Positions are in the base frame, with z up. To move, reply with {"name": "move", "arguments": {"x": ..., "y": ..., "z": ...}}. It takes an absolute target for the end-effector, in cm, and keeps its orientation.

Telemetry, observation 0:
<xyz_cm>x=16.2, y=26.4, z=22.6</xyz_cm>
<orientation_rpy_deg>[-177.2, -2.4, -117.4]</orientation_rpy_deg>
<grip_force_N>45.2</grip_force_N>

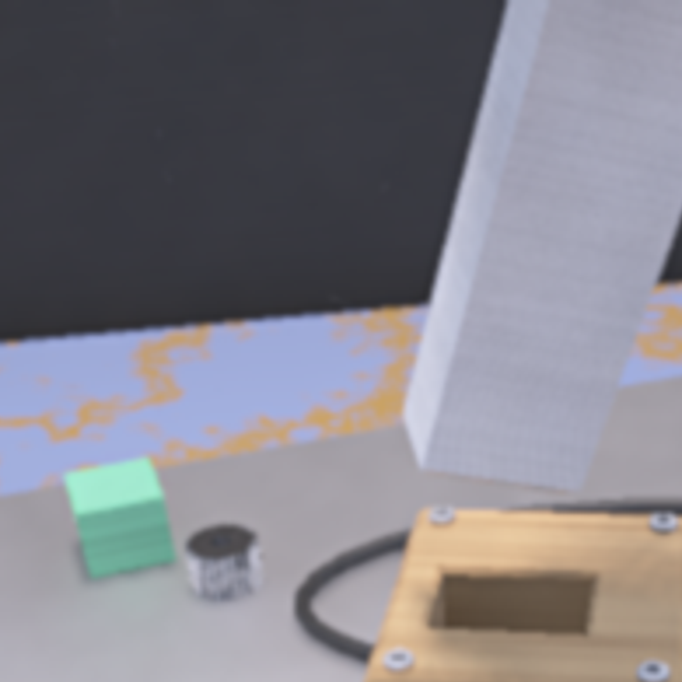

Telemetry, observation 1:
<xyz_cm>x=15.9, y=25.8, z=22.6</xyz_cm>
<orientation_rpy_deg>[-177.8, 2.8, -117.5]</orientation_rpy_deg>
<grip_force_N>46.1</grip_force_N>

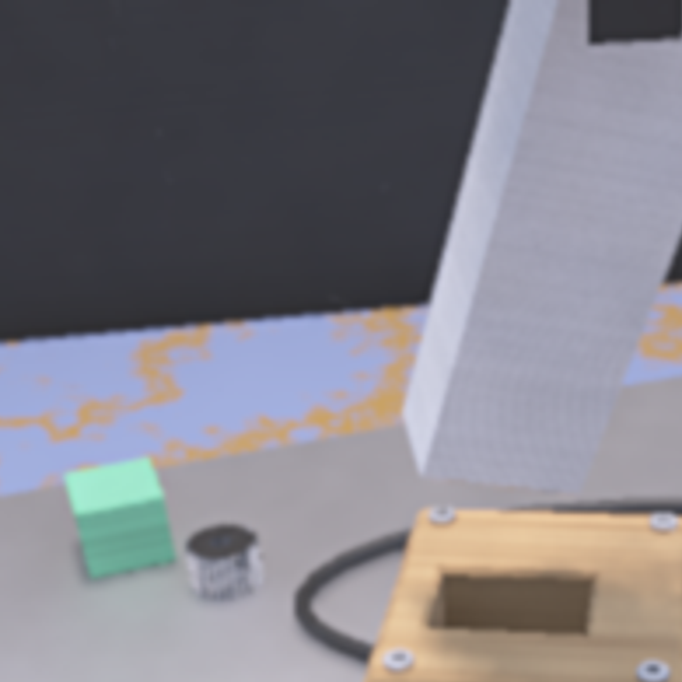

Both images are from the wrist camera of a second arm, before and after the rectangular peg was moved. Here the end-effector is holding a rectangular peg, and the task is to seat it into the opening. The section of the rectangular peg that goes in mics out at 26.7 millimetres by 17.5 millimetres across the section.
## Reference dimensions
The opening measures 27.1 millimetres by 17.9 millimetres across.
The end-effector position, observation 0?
x=16.2, y=26.4, z=22.6
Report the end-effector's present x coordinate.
15.9 cm
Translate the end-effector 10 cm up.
{"name": "move", "arguments": {"x": 15.9, "y": 25.8, "z": 32.6}}
